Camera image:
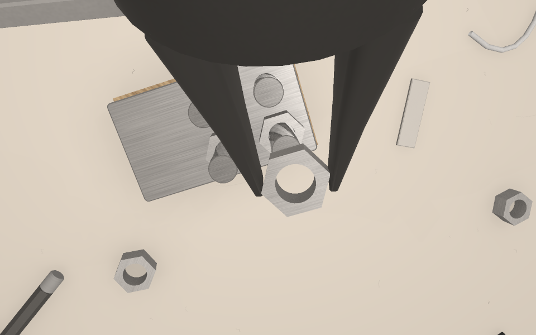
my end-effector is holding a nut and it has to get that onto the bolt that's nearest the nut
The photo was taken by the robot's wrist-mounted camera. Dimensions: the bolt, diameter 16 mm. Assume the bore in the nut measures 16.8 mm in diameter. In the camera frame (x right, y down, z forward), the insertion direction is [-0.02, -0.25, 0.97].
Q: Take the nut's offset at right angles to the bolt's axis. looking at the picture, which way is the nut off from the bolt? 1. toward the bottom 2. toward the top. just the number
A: 1
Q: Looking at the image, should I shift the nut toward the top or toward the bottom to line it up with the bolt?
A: Shift it toward the top of the image.
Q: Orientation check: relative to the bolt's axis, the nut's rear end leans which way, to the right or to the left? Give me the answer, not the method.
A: Left
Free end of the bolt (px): (286, 149)
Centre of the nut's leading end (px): (295, 175)
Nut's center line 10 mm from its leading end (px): (295, 181)
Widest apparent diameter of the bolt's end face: 28 px
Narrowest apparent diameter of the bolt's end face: 27 px
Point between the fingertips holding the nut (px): (295, 183)
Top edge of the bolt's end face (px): (286, 136)
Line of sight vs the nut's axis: 15 degrees
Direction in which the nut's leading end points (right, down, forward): [0.05, -0.24, 0.97]
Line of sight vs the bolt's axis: 13 degrees
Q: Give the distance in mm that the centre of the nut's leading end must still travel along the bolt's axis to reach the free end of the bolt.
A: Hard to tell from nearly end-on: about 31 to 54 mm. A look from the side would help.
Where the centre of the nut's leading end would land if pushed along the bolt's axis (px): (289, 156)
